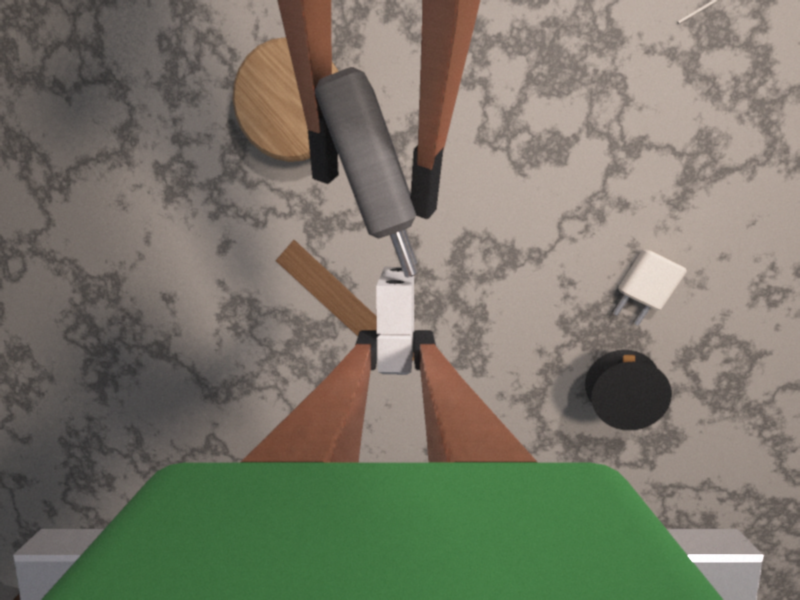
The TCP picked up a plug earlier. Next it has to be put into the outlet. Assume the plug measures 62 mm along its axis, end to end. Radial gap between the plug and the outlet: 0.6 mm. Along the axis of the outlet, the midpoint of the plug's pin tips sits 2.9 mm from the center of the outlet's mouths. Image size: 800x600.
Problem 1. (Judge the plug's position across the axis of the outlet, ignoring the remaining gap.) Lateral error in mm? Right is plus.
5.3 mm
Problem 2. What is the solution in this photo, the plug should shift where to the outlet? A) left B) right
A
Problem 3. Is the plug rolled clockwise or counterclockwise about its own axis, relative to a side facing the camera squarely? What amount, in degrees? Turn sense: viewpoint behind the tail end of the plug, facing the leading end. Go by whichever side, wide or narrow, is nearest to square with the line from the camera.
Clockwise, 4 degrees
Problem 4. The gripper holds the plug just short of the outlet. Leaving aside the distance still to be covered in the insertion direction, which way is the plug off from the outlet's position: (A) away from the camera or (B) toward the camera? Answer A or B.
B
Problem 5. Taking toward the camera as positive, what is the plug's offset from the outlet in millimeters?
5.3 mm
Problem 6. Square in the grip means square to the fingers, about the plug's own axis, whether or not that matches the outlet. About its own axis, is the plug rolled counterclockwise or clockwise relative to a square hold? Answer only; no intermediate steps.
Counterclockwise
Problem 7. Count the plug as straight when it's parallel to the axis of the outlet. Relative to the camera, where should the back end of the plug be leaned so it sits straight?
Toward the camera
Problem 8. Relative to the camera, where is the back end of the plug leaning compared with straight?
Away from the camera
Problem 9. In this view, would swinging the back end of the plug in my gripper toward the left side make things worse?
Yes
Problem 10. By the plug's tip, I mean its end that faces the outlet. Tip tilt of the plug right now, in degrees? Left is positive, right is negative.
-20°
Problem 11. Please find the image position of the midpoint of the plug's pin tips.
[412, 270]
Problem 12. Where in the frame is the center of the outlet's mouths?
[396, 275]
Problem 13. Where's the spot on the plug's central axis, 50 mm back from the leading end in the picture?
[358, 123]
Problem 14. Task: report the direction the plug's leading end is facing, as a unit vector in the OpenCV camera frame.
[0.34, 0.92, 0.20]
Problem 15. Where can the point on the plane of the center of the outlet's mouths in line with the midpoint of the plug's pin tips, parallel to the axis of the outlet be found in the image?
[412, 279]
